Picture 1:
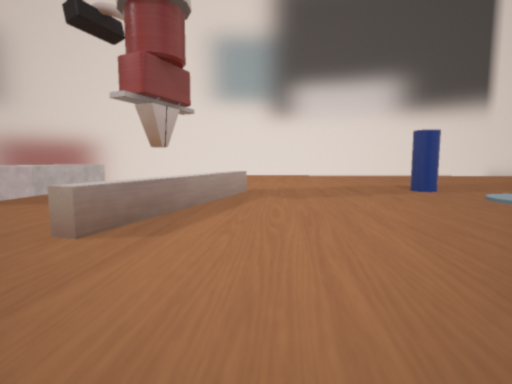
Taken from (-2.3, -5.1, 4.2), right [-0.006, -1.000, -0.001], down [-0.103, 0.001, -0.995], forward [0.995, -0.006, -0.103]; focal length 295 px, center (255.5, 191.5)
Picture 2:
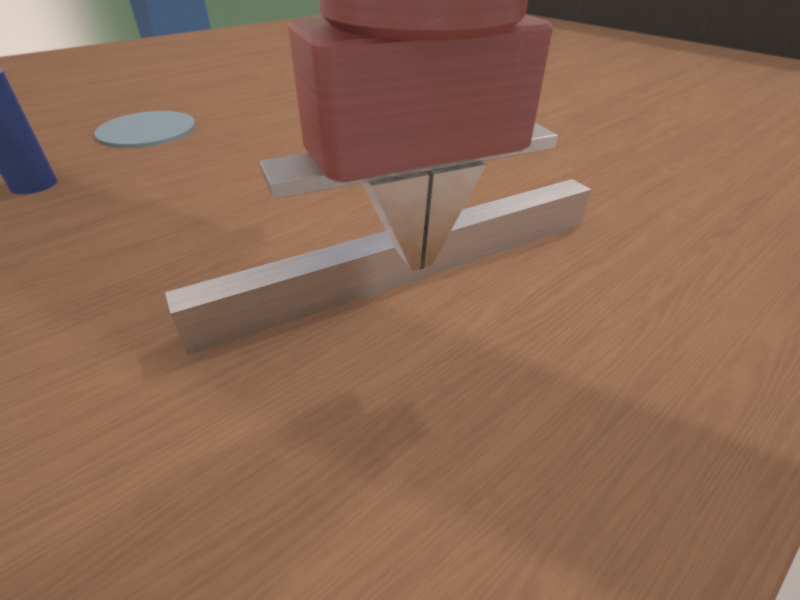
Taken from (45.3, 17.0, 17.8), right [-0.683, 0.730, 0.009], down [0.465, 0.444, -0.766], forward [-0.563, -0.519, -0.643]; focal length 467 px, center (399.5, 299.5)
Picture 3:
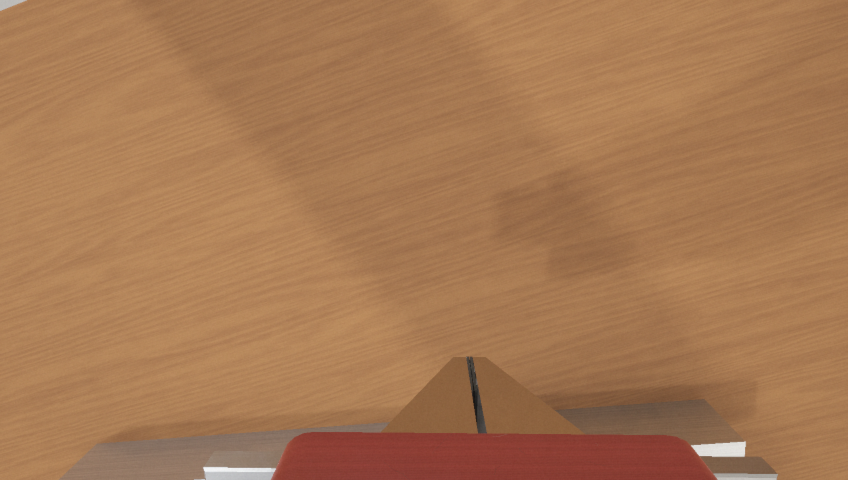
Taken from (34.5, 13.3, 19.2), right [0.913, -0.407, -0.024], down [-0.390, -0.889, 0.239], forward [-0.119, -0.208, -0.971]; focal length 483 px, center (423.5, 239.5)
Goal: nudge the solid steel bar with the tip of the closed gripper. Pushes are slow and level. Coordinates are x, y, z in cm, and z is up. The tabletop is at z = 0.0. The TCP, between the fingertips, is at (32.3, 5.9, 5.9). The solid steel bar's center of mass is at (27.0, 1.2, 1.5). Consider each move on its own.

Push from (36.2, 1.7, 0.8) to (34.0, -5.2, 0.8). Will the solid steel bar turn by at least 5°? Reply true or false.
true

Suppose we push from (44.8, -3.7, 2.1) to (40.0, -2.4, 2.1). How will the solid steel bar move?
It slides along with almost no turn.

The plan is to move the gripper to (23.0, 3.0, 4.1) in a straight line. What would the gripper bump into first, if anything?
Nothing

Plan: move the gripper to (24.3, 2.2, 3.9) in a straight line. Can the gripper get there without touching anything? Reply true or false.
true

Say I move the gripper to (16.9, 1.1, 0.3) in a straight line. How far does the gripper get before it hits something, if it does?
About 9.1 cm
